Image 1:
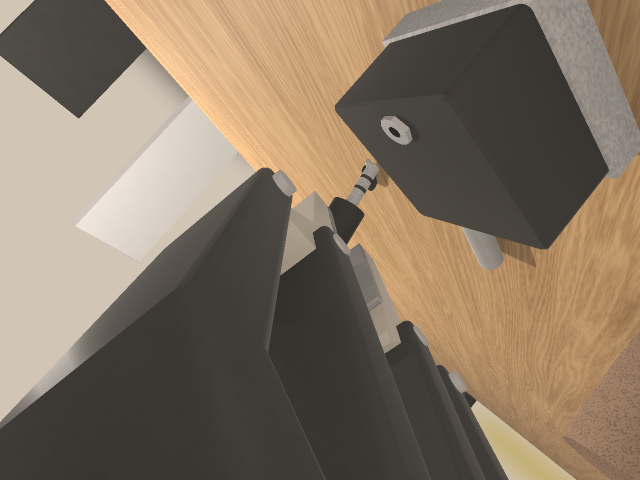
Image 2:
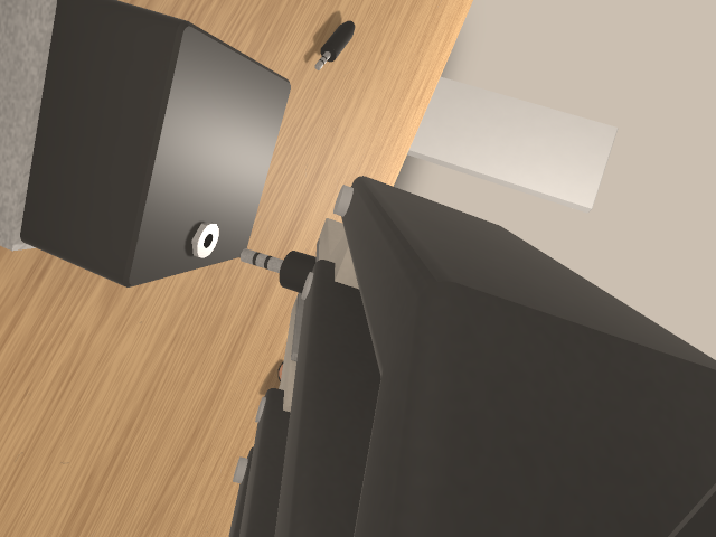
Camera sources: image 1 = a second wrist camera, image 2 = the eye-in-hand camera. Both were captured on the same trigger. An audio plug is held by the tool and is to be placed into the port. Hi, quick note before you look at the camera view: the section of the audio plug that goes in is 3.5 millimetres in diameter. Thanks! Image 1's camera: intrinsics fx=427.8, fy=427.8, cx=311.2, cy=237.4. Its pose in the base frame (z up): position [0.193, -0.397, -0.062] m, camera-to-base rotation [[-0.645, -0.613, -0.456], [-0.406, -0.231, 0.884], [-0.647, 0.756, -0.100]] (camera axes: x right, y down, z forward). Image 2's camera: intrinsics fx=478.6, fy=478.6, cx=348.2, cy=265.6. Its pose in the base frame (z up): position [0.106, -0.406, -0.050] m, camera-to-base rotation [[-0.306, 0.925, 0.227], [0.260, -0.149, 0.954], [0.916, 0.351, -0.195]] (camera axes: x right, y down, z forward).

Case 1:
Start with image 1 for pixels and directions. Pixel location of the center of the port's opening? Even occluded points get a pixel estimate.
[394, 132]
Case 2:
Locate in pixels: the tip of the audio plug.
[374, 165]
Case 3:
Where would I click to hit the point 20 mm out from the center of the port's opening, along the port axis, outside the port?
[349, 184]
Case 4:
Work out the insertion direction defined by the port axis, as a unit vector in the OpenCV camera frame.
[0.65, -0.76, 0.10]
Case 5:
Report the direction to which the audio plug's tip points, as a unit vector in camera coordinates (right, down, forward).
[0.52, -0.84, 0.16]
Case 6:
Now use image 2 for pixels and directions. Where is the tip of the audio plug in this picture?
[242, 254]
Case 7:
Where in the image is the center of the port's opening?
[208, 240]
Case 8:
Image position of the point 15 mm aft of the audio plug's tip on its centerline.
[292, 270]
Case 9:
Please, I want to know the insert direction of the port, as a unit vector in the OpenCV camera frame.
[-0.92, -0.35, 0.20]
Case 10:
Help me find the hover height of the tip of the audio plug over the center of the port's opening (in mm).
12 mm
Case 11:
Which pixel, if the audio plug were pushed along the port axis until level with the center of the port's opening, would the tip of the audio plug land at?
[203, 239]
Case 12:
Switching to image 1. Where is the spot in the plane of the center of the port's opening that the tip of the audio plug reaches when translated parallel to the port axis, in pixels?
[401, 134]
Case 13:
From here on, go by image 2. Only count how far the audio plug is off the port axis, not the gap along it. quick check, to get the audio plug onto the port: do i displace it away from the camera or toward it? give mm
away from the camera, 3 mm
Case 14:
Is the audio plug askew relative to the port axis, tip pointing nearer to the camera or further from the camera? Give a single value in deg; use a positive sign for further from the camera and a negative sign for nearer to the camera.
9
